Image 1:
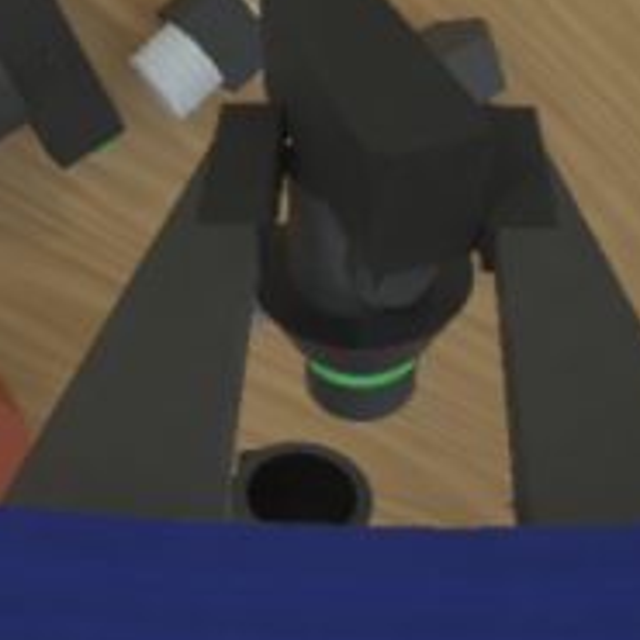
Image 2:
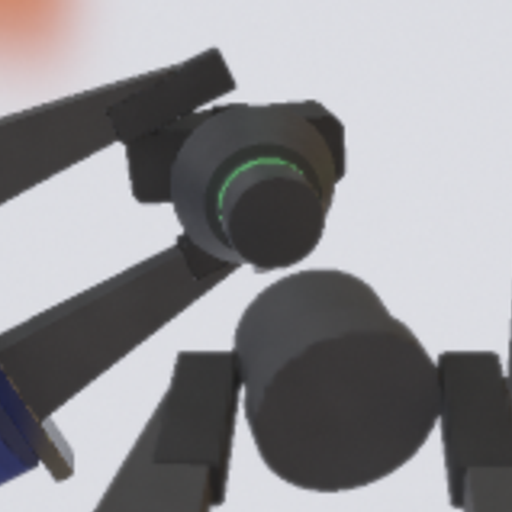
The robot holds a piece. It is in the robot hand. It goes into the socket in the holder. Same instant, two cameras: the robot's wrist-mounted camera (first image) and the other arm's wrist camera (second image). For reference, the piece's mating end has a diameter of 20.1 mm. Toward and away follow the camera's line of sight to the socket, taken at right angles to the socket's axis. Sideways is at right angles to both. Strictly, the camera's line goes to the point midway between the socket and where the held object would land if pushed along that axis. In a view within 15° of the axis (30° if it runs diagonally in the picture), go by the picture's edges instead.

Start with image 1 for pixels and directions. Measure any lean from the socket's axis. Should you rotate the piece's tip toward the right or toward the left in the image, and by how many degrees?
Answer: Toward the left, 7°
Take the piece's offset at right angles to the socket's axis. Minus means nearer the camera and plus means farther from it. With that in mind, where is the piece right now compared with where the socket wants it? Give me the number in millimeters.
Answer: +5.1 mm
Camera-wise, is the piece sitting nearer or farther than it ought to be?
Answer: farther
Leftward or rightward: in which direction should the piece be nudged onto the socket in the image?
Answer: Leftward
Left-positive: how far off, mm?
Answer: -7.0 mm
